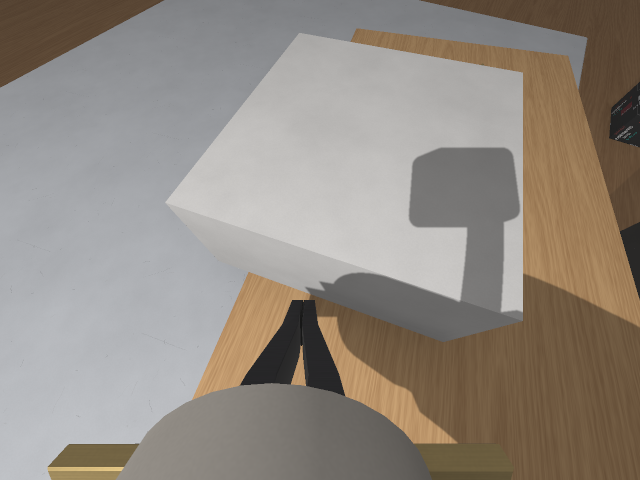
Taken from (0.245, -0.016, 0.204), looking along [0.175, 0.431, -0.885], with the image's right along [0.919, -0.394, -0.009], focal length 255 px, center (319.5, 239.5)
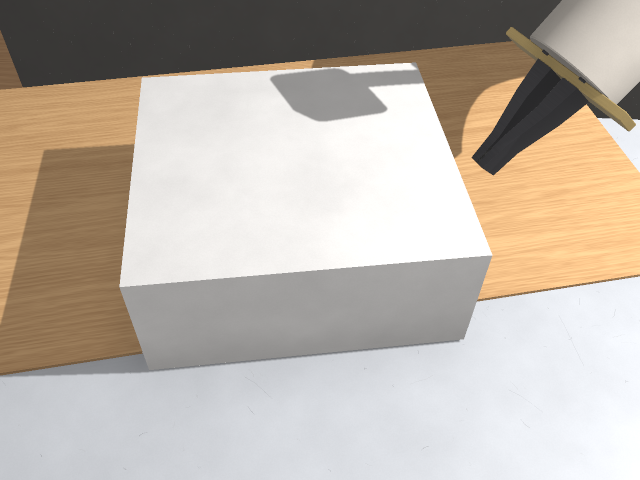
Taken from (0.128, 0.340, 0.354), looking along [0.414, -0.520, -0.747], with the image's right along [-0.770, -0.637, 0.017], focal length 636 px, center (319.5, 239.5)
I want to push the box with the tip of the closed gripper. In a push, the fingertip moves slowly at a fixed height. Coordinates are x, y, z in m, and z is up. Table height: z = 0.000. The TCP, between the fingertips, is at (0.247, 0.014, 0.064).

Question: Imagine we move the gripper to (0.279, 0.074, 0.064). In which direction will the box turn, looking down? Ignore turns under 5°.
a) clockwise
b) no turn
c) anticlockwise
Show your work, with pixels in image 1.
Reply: The push goes from (303, 314) to (316, 210).
In image 1, it goes mostly up.
The center of mass is at (363, 171). Projected to the push's height, it's at (367, 151).
The push's line passes left of the center of mass.
Pushing up, left of the center of mass, turns it clockwise.
Answer: a
